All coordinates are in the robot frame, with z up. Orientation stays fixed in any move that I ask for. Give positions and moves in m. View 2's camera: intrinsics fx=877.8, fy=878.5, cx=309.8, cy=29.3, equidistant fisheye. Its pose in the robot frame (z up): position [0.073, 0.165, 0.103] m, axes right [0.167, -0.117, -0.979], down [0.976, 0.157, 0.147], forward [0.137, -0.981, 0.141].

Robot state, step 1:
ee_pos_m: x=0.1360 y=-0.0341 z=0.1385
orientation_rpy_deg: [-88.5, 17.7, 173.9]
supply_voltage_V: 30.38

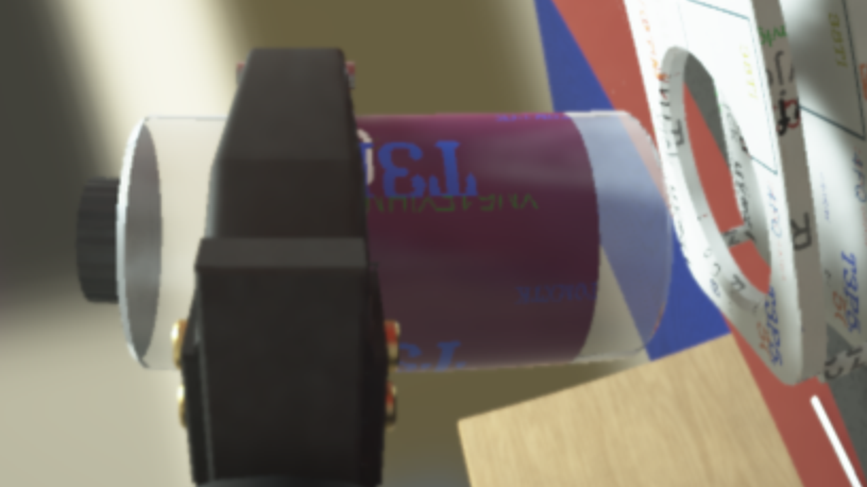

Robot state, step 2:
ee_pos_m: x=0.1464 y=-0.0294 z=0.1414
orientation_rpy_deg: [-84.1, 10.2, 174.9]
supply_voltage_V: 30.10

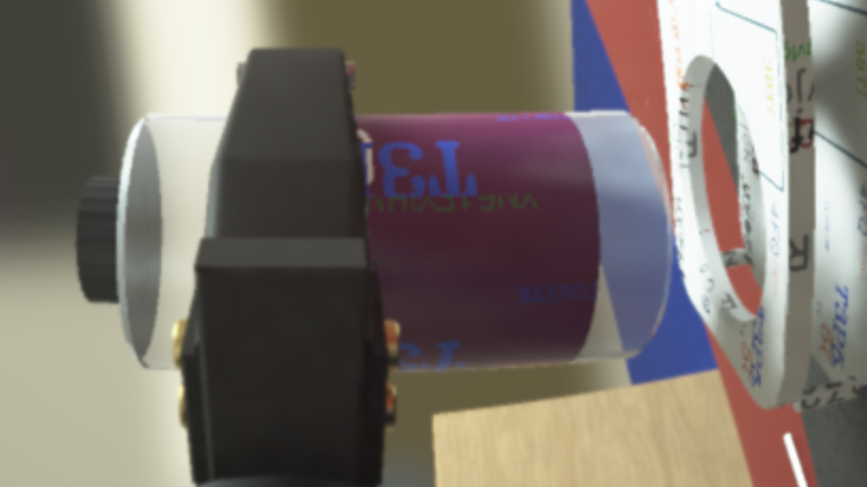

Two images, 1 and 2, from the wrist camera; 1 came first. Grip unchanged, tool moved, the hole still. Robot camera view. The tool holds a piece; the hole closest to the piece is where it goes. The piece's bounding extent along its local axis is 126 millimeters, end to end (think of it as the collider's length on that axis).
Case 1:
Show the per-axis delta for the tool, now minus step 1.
x=0.0104 y=0.0047 z=0.0029

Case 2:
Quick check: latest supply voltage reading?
30.10 V

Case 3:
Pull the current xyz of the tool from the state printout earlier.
x=0.1464 y=-0.0294 z=0.1414
